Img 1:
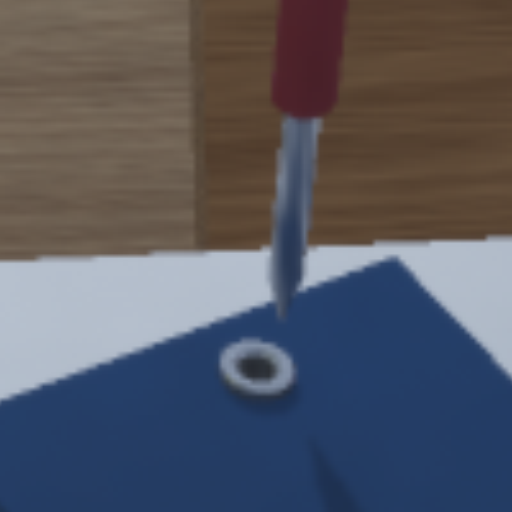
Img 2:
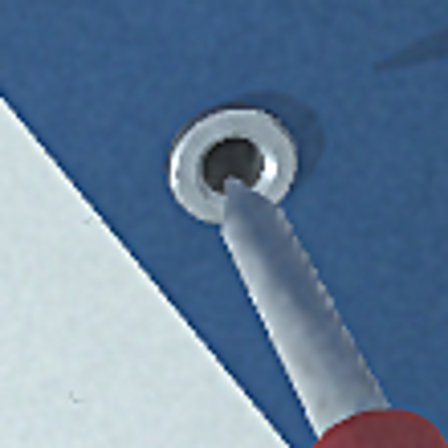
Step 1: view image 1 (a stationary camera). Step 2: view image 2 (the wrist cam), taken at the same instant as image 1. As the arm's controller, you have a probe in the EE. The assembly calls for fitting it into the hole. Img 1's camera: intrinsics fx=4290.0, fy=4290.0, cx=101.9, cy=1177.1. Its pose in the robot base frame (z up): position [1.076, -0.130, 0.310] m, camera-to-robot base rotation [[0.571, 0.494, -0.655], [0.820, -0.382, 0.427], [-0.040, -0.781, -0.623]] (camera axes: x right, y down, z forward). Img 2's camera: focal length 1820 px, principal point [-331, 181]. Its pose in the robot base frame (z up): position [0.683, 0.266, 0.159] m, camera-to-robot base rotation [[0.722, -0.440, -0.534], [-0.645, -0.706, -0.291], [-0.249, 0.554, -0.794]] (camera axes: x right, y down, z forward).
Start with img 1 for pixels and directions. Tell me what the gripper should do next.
Swing the probe's back end 5° right, pivoting on its tip. Shift the probe 2 mm left and 3 mm to the near side. Then push it straight in.

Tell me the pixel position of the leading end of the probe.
[281, 318]

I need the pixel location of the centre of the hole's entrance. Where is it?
[257, 365]

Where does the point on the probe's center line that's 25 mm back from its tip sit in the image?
[296, 175]

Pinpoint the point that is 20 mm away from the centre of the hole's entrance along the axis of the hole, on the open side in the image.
[281, 255]

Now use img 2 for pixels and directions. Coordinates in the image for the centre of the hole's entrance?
[235, 169]

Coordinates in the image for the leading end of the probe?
[230, 180]

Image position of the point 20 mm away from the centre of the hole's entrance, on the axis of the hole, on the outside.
[303, 273]

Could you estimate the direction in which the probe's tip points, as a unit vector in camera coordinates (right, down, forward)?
[0.03, -0.48, 0.88]

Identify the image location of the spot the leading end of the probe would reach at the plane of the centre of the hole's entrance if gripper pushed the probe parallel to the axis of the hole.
[209, 147]

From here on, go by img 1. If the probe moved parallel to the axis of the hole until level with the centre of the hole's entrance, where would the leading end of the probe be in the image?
[273, 356]
